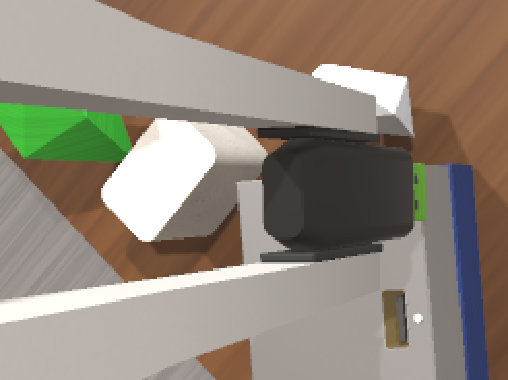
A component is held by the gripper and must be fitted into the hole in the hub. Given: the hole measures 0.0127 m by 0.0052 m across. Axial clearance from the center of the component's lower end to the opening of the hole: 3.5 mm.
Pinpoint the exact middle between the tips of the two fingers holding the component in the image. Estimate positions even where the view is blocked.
(358, 193)
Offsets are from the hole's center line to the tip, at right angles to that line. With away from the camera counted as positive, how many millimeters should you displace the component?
11.8 mm
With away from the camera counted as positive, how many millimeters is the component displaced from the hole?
-11.8 mm
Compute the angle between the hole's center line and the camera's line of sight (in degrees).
25°
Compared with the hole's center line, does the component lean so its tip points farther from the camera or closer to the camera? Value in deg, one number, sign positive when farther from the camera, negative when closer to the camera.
0
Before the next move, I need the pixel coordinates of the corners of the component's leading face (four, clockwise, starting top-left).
(406, 164), (425, 163), (427, 220), (407, 220)
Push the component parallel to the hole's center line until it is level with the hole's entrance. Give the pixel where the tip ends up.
(423, 192)
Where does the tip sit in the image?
(416, 192)
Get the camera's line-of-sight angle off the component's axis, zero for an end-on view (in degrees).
22°
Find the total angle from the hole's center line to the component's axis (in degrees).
0°
